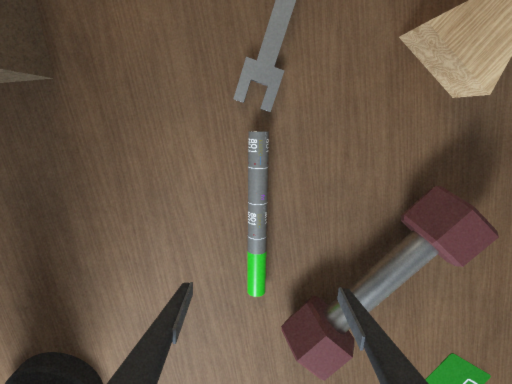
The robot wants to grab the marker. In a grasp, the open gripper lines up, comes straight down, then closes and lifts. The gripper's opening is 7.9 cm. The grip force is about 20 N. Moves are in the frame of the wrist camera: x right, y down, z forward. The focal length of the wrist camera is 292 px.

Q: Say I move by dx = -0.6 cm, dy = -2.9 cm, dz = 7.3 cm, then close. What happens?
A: The fingers miss it, and close on air.

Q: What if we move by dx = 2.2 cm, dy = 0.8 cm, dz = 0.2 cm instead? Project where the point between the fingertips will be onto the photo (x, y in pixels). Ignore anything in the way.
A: (305, 303)

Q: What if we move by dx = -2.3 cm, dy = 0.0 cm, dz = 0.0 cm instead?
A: (224, 290)
